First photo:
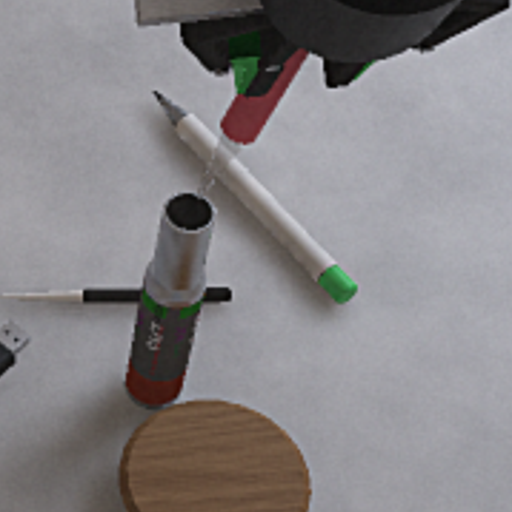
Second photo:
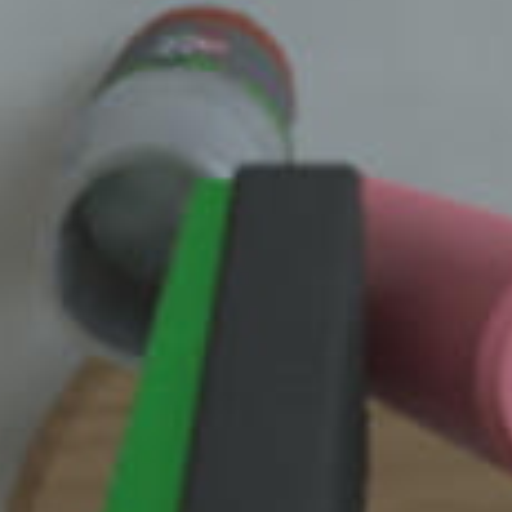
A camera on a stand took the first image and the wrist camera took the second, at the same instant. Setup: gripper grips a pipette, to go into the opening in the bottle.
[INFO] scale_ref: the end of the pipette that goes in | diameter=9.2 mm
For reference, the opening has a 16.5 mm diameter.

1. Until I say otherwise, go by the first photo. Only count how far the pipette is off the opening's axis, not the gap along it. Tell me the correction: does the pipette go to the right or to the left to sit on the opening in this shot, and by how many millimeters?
To the left, 1.9 millimeters
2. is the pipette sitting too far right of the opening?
yes
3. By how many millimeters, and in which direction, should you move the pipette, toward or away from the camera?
5.5 mm toward the camera
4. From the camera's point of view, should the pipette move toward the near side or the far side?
Toward the near side.
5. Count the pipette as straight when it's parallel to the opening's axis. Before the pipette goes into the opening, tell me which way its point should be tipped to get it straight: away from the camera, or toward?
Away
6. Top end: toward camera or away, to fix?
toward
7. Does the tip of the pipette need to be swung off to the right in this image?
Yes.
